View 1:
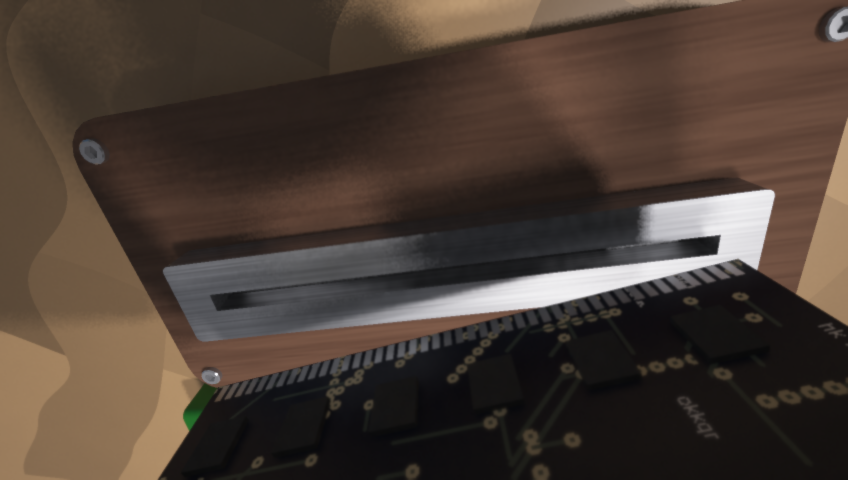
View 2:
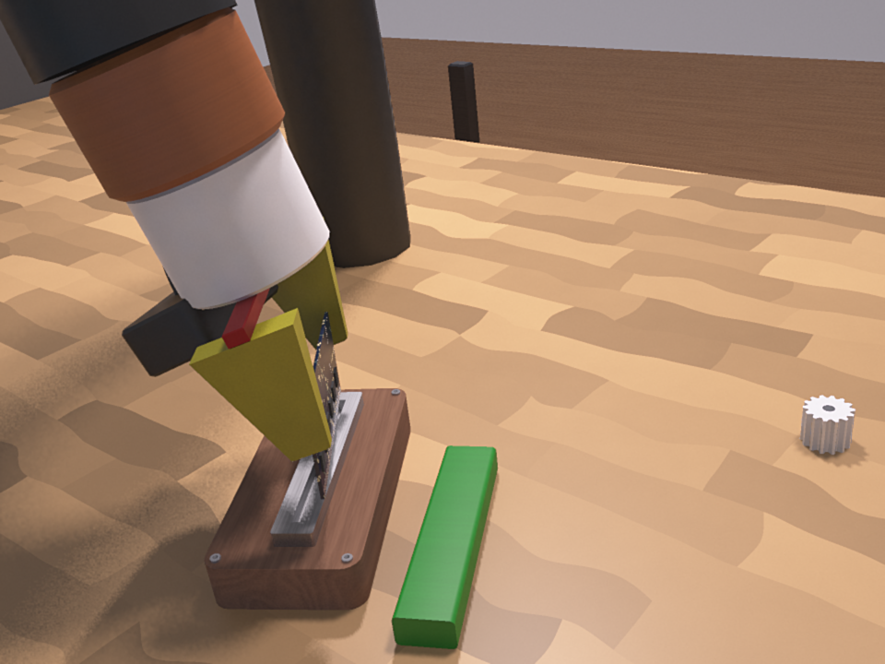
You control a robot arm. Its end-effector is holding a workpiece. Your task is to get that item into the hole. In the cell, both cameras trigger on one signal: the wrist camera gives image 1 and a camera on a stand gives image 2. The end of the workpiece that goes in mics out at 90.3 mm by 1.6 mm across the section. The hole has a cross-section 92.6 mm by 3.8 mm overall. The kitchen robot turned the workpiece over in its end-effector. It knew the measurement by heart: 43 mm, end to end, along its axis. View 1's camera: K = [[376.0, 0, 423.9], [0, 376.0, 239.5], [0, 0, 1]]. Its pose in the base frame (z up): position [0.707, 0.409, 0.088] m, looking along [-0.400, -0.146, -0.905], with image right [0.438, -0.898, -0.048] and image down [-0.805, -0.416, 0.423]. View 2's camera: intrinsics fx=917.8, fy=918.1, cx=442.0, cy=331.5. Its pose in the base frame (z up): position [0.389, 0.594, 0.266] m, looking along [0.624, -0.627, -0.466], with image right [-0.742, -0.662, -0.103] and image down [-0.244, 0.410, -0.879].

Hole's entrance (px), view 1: (447, 276)
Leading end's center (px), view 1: (454, 331)
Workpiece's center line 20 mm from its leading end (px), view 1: (465, 436)
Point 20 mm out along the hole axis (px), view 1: (448, 351)
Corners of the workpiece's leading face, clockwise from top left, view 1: (229, 383), (721, 261), (721, 270), (233, 389)
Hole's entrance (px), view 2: (321, 455)
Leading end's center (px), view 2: (332, 439)
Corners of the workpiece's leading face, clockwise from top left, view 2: (337, 392), (340, 392), (325, 496), (321, 496)
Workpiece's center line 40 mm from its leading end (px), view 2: (317, 360)
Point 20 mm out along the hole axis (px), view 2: (313, 418)
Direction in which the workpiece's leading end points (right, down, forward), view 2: [0.10, 0.90, 0.43]
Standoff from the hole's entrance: 8.0 mm
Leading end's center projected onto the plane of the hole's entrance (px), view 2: (334, 454)
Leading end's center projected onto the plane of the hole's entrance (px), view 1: (453, 304)

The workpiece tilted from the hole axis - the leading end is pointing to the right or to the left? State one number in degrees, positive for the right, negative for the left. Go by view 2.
-1

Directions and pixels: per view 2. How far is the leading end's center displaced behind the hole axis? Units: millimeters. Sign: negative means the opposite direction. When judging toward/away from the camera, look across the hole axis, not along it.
-1.7

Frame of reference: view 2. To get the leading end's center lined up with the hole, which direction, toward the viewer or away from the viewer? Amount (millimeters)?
Away, 1.7 mm

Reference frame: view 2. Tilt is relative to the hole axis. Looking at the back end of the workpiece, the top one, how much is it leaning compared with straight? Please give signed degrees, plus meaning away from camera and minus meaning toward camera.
+2°

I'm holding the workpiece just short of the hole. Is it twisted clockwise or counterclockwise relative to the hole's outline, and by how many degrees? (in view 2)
Counterclockwise, 8 degrees.

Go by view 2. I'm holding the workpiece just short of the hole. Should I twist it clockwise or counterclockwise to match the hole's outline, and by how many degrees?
Clockwise, 8 degrees.

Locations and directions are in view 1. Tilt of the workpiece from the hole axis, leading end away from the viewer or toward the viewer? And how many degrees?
0°

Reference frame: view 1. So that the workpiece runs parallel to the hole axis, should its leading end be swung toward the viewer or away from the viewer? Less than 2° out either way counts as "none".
none
